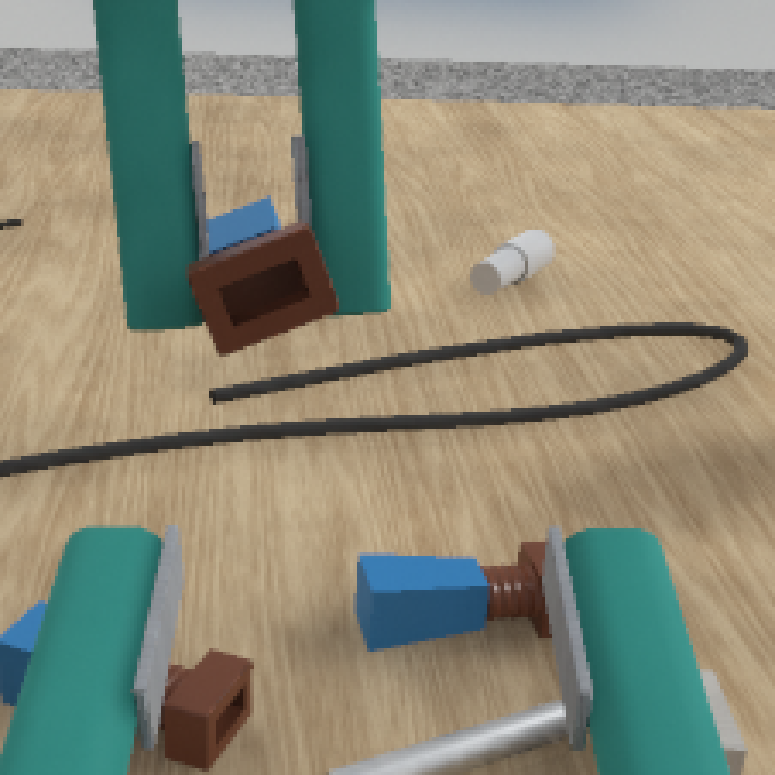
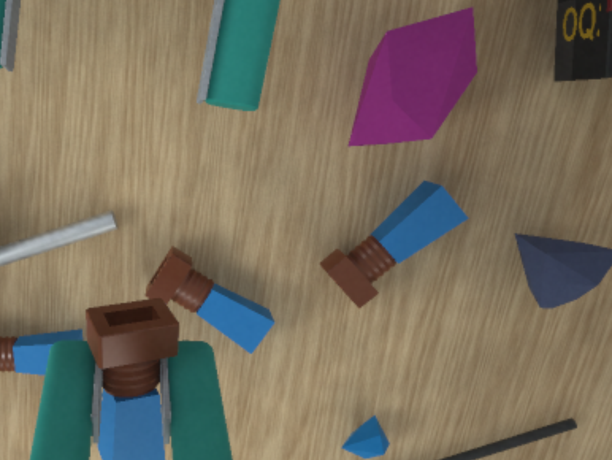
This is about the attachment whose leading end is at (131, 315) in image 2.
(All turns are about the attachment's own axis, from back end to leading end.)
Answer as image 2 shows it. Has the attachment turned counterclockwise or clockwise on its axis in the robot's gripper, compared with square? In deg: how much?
Counterclockwise, 16.8°
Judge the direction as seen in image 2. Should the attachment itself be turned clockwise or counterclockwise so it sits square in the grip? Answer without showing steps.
Clockwise
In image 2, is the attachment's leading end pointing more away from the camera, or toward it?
Toward
